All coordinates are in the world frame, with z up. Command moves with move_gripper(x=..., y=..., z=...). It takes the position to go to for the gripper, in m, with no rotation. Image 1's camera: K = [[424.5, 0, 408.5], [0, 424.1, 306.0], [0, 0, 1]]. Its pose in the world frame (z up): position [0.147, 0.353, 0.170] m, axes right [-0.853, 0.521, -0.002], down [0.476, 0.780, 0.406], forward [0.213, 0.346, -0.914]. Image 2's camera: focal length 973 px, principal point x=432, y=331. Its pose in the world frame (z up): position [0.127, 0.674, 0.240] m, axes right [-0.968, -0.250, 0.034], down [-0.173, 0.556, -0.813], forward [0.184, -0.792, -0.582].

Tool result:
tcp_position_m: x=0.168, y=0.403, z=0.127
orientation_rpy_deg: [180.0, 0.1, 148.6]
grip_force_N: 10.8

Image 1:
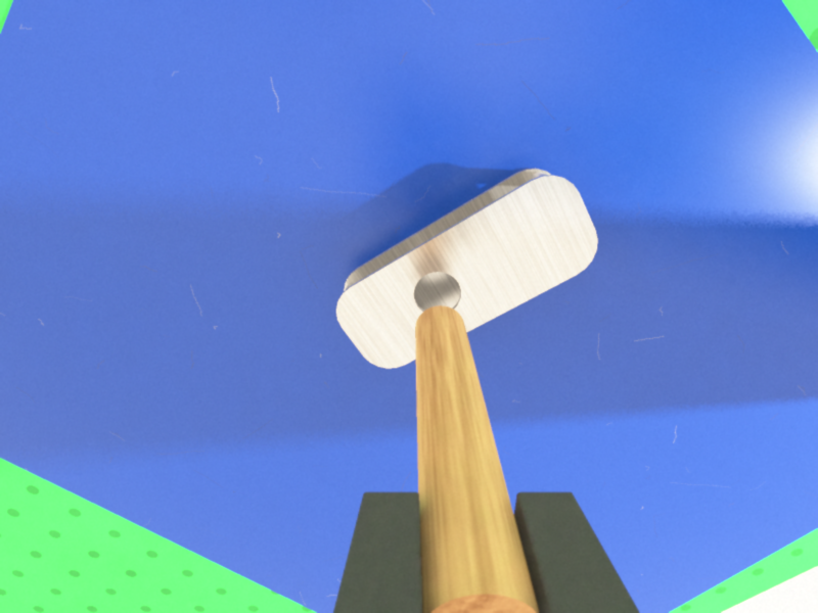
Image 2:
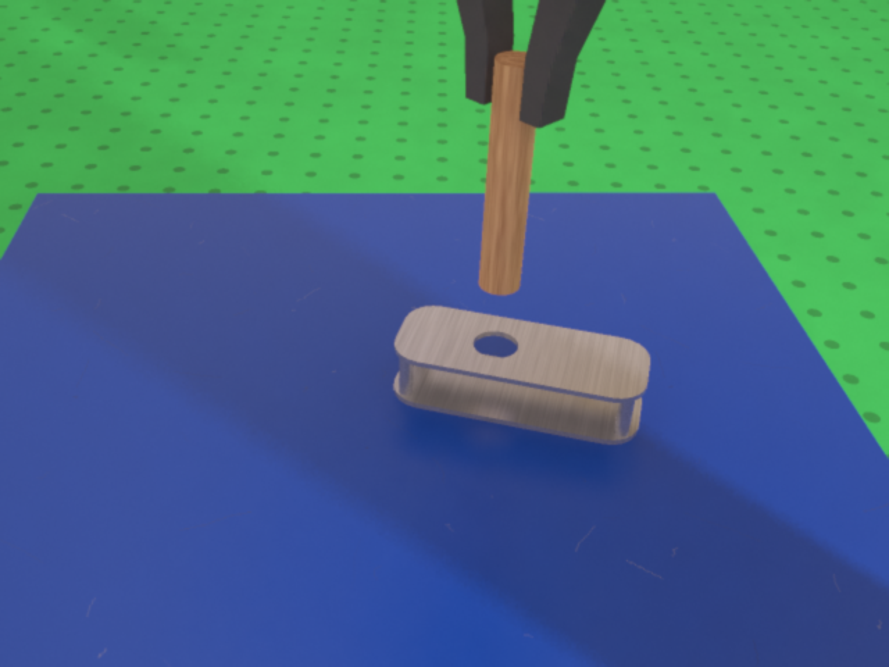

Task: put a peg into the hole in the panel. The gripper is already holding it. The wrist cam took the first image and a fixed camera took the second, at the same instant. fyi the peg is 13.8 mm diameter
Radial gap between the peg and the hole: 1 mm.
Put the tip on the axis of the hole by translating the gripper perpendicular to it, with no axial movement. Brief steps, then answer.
Now at x=0.168, y=0.403, z=0.127
Move by x=-0.001, y=0.000, z=0.000
x: 0.168 - 0.001 = 0.167
y: 0.403 + 0.000 = 0.403
z: 0.127 + 0.000 = 0.127
Answer: move_gripper(x=0.167, y=0.403, z=0.127)
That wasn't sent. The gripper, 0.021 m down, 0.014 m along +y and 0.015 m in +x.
move_gripper(x=0.183, y=0.417, z=0.106)
